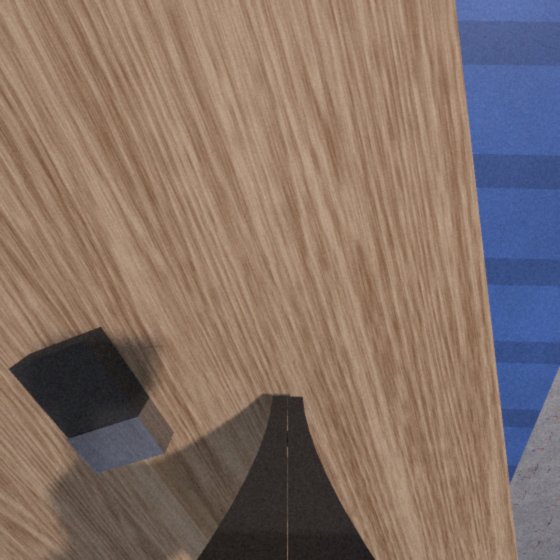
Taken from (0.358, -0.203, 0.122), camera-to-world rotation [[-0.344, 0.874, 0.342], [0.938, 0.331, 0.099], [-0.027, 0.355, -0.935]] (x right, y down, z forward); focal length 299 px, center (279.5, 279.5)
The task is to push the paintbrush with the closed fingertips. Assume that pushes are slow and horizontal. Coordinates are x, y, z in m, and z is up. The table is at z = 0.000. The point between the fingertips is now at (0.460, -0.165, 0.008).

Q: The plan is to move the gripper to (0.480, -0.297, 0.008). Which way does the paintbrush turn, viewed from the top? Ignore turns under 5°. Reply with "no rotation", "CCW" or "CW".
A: CCW

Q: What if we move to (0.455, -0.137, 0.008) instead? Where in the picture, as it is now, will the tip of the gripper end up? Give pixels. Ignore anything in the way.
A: (343, 414)
